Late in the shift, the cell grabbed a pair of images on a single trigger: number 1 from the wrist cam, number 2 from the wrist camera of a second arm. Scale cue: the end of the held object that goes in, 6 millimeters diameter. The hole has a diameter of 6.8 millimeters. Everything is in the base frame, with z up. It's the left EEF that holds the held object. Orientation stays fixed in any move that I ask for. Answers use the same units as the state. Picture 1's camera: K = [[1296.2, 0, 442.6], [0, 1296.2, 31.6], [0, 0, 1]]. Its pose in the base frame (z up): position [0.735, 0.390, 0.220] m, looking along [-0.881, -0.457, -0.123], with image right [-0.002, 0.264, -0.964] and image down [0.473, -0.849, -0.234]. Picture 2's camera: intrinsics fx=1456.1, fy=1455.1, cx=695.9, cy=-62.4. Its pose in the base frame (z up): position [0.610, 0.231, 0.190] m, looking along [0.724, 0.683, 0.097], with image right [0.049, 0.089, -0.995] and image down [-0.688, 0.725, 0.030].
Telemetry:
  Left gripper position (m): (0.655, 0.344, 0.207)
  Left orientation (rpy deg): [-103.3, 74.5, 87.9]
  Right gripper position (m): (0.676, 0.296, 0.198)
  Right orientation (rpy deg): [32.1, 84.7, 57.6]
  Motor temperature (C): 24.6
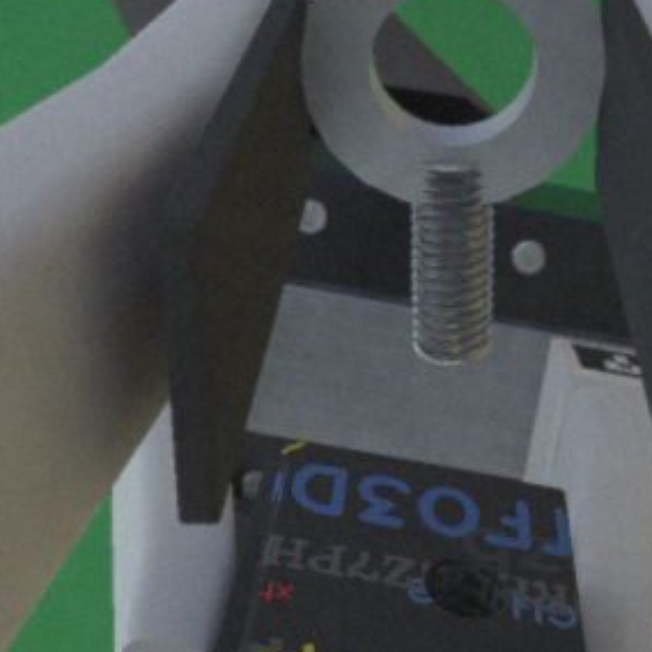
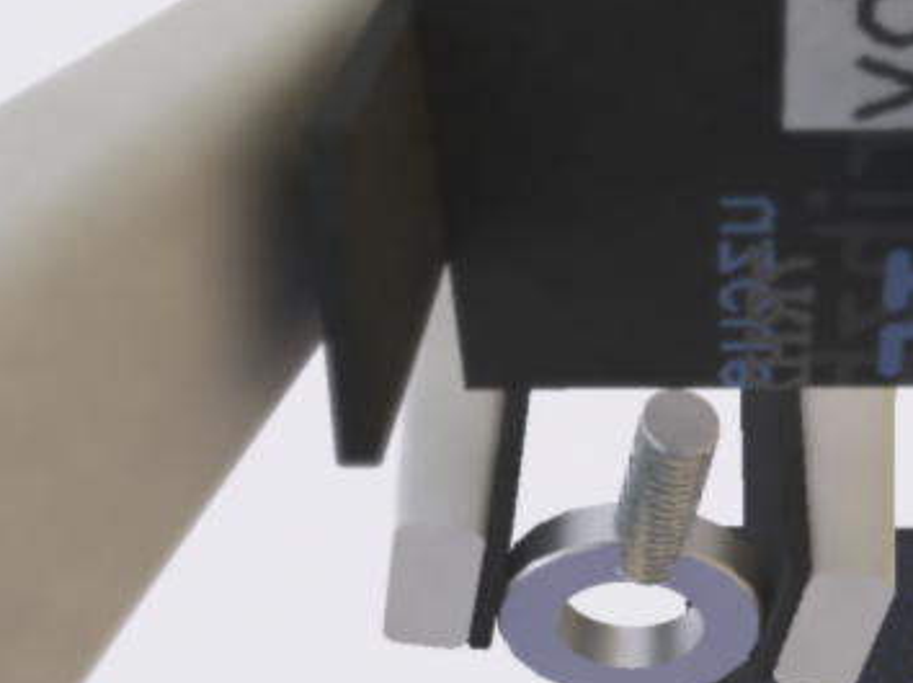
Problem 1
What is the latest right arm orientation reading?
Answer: [32.1, 84.7, 57.6]
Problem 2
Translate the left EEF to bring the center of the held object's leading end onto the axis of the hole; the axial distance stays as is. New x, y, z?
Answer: (0.655, 0.344, 0.202)
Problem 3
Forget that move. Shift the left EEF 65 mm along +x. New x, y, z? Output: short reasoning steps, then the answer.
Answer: Now at (0.655, 0.344, 0.207)
Move by (0.065, 0.000, 0.000)
x: 0.655 + 0.065 = 0.720
y: 0.344 + 0.000 = 0.344
z: 0.207 + 0.000 = 0.207
Final answer: (0.720, 0.344, 0.207)
